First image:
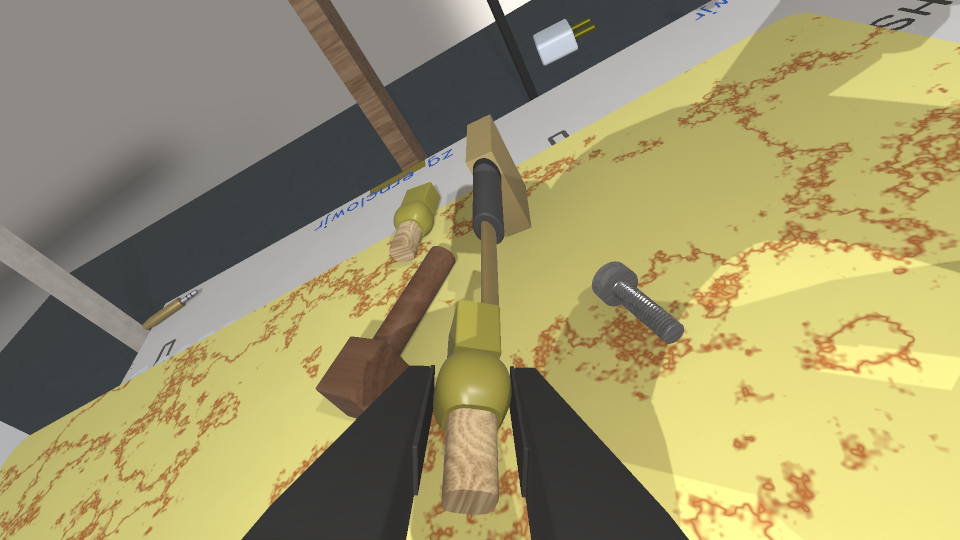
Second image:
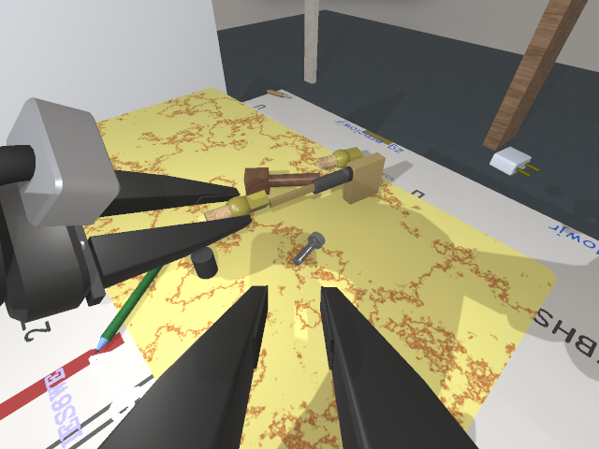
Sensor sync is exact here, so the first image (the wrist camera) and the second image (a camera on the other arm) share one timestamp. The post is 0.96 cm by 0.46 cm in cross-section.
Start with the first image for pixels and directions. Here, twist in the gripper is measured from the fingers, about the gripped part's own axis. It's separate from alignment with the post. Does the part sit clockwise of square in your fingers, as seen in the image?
Yes
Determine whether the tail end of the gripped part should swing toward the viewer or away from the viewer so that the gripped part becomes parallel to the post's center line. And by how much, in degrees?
0 deg
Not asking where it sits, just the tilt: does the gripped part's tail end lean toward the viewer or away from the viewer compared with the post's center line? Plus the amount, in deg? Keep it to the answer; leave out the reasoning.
0 deg
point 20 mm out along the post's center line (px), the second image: [249, 211]
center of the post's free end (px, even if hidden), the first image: [490, 319]
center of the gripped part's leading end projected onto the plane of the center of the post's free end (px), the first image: [473, 316]
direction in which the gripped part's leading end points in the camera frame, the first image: [0.00, -0.66, 0.75]
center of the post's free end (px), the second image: [269, 203]
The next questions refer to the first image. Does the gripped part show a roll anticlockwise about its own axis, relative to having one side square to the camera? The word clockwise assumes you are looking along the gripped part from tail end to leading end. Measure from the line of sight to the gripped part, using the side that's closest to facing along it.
no
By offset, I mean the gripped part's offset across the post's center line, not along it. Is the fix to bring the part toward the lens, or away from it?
Away from the lens, 1.5 mm.
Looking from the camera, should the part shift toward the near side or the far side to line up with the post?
Far side
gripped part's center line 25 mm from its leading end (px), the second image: [239, 208]
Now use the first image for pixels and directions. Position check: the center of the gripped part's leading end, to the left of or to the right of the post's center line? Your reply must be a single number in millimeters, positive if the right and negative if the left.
-5.4
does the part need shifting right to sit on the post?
yes
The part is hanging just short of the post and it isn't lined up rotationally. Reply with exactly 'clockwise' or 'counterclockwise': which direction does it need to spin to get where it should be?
counterclockwise
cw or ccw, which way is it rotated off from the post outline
cw
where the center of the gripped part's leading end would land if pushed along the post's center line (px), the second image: [267, 197]
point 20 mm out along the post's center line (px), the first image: [491, 371]
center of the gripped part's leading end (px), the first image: [473, 321]
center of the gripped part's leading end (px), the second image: [265, 198]
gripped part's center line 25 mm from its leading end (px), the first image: [471, 390]
